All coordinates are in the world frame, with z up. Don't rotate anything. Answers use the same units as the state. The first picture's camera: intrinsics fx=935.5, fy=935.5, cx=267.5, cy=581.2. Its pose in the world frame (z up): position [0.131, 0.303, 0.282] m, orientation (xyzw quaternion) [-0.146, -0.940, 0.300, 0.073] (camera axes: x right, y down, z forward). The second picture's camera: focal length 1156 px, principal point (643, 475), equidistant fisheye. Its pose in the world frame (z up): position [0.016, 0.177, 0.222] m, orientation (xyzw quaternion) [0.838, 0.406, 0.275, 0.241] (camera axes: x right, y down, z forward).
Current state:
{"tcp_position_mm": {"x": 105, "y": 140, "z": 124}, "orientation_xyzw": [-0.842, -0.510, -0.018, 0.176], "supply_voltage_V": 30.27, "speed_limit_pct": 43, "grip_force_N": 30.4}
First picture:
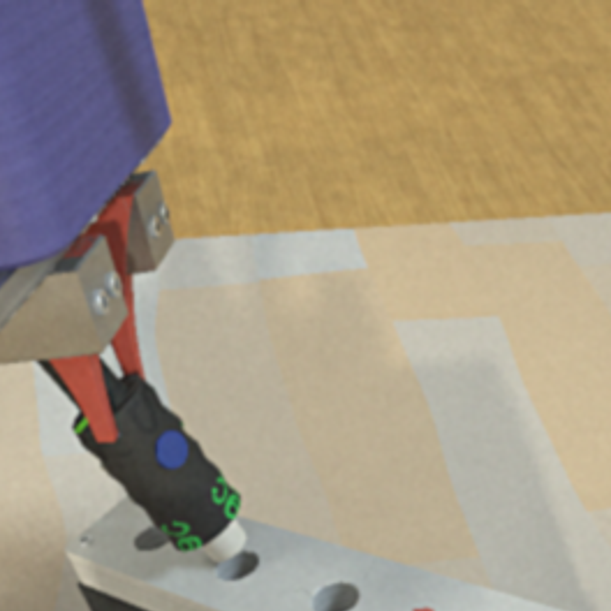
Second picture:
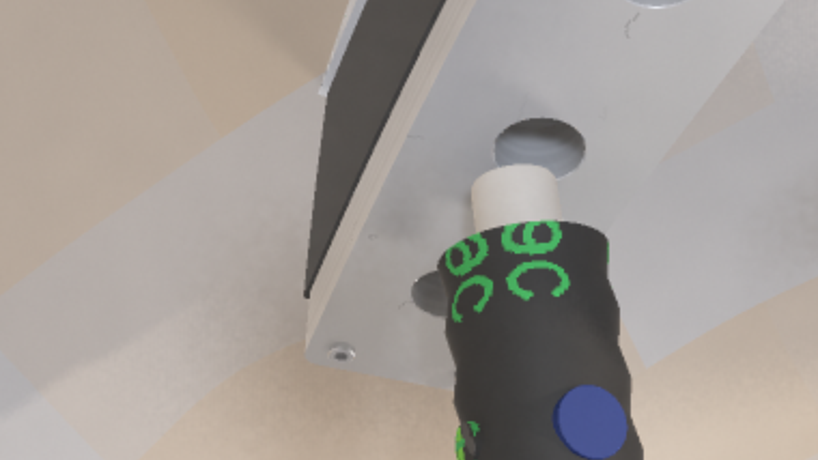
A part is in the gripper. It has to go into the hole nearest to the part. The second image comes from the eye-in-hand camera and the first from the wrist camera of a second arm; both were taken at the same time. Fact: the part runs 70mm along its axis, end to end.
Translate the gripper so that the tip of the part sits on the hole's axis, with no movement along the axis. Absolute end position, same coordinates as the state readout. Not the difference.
{"x": 105, "y": 144, "z": 125}
